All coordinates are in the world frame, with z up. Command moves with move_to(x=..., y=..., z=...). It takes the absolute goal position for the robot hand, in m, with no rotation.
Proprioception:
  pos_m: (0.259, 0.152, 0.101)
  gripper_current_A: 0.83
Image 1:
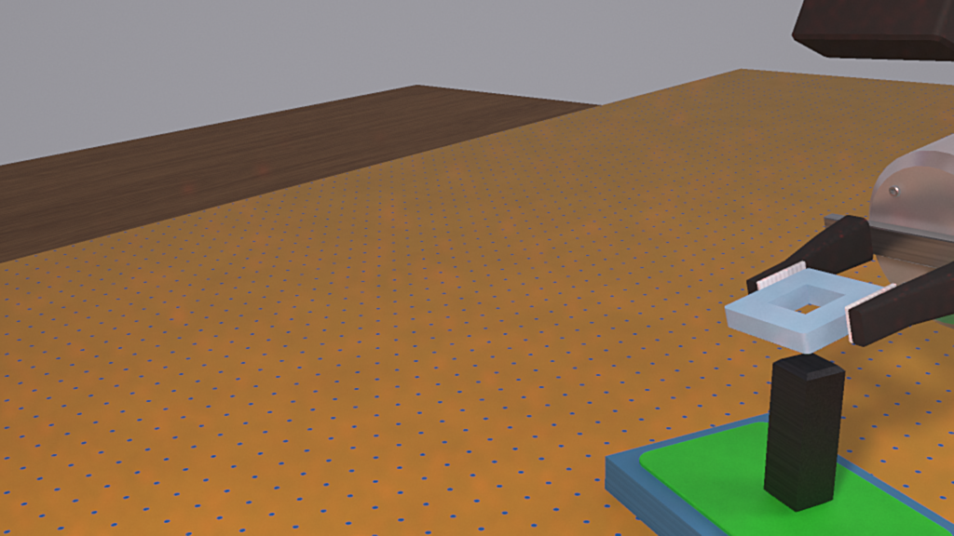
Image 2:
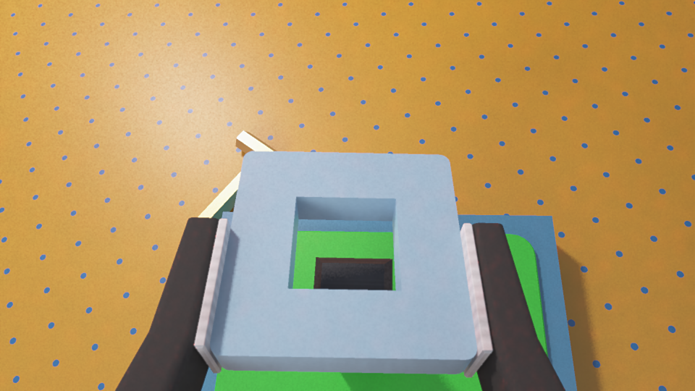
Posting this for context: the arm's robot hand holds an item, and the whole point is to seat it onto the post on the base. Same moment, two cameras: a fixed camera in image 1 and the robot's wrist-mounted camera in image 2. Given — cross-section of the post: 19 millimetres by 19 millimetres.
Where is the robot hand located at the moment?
(0.259, 0.152, 0.101)
